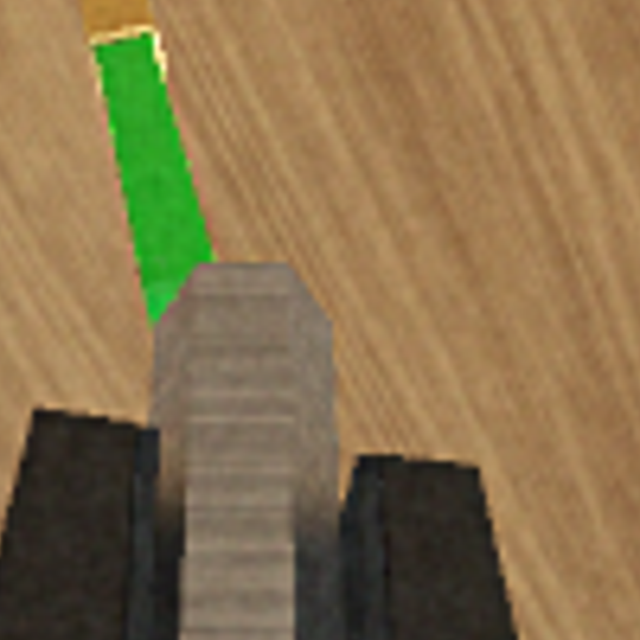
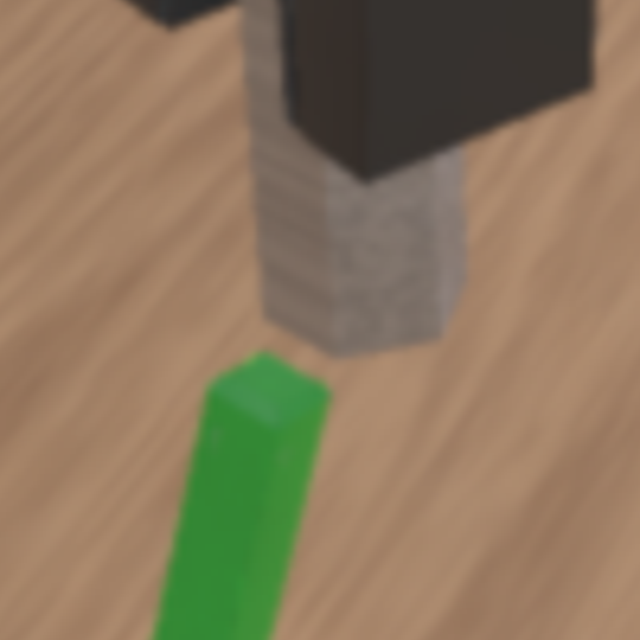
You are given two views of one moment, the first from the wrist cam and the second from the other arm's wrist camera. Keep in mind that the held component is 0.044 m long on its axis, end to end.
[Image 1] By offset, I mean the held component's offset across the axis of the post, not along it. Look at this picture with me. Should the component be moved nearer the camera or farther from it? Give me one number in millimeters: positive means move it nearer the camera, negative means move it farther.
-2.4 mm
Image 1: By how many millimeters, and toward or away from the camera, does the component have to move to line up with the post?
2.4 mm away from the camera.
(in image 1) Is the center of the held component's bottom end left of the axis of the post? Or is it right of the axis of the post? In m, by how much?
Right, 0.0041 m
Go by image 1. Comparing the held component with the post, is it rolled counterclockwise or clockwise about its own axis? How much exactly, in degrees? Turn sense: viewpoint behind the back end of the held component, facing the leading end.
Clockwise, 9.2°
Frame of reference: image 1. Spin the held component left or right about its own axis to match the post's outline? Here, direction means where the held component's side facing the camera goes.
Left
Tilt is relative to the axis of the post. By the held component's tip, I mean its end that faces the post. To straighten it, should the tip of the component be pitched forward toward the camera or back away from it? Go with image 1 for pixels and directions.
The tip should be pitched back away from the camera.
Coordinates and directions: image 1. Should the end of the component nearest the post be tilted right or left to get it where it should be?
left
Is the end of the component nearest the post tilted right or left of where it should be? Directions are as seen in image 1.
right
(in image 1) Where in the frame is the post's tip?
(188, 316)
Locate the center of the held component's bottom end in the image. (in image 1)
(243, 321)
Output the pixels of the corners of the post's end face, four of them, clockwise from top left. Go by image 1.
(150, 295), (214, 281), (226, 336), (163, 350)
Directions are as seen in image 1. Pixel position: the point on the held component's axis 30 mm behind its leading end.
(240, 605)
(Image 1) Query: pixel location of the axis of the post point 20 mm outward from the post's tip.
(220, 444)
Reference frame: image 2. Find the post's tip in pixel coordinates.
(272, 377)
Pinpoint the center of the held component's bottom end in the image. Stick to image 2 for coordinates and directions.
(364, 302)
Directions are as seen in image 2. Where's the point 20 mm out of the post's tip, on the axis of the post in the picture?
(330, 130)
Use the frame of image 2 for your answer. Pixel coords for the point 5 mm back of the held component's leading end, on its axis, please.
(361, 241)
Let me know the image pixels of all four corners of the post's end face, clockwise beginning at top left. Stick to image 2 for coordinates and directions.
(217, 374), (265, 345), (327, 381), (280, 411)
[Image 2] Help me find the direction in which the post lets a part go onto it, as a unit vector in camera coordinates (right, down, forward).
[-0.06, 0.79, 0.62]
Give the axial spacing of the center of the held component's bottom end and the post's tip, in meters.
0.0074 m
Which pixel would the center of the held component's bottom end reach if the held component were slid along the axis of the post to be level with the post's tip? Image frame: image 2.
(342, 391)
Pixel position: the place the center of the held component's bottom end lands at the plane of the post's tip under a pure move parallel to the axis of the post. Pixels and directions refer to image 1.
(231, 278)
